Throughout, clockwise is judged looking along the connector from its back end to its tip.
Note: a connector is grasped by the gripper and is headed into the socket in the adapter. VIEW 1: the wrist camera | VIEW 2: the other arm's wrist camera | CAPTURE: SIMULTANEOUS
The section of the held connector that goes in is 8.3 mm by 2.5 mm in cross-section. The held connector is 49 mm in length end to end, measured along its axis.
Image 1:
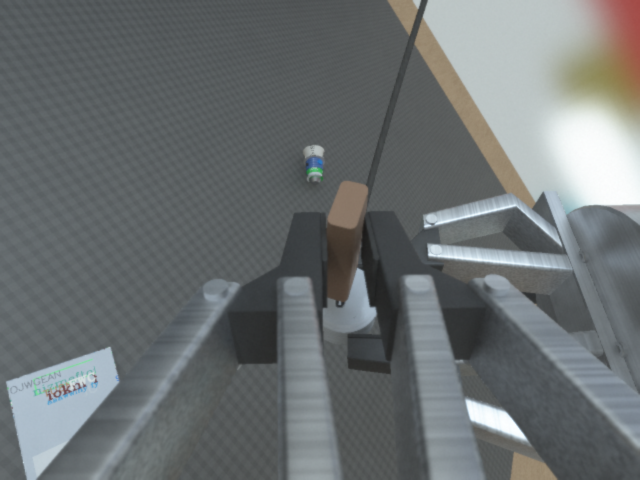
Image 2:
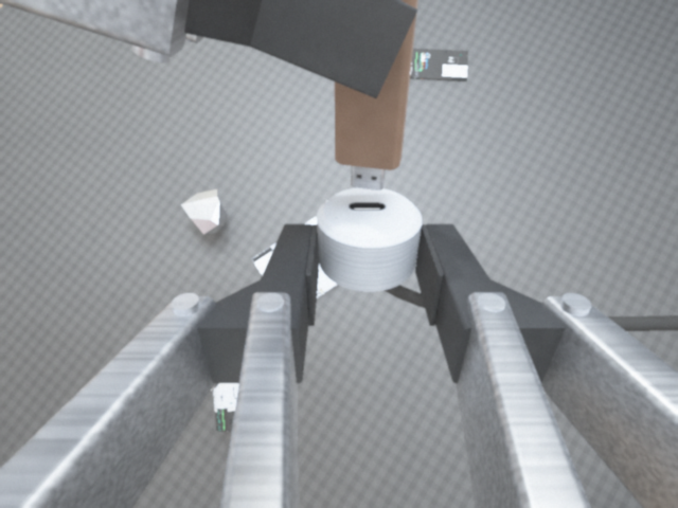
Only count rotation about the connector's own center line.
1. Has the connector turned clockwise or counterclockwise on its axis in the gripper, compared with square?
Clockwise
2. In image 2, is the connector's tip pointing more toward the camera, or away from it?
Away
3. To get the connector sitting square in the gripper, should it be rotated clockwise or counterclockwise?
Counterclockwise
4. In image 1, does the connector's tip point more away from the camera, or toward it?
Away
